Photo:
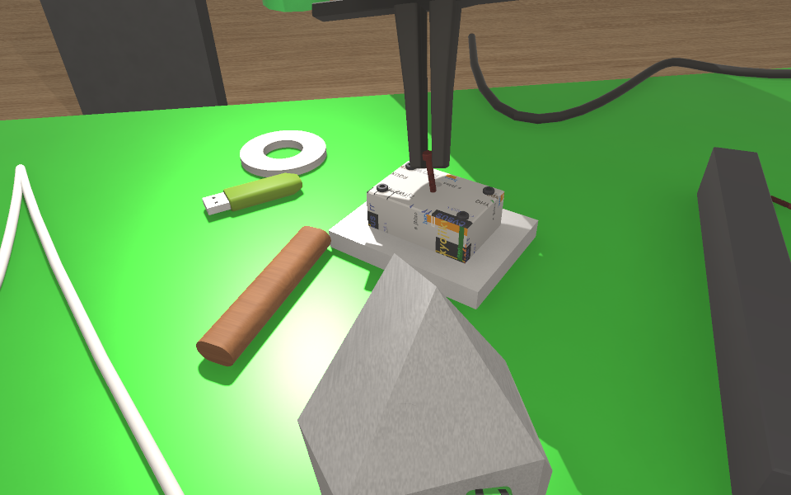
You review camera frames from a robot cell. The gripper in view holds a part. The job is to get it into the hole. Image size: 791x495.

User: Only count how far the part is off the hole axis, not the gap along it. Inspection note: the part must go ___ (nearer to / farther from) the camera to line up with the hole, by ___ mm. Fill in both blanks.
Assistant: Farther from, 9.4 mm
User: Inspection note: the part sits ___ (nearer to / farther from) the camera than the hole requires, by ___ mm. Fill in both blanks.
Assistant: Nearer to, 9.4 mm
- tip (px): (433, 191)
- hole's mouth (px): (437, 184)
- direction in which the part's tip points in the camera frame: [0.17, 0.81, 0.57]
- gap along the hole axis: 2.1 mm
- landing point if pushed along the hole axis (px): (433, 195)
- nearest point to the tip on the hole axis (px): (437, 180)
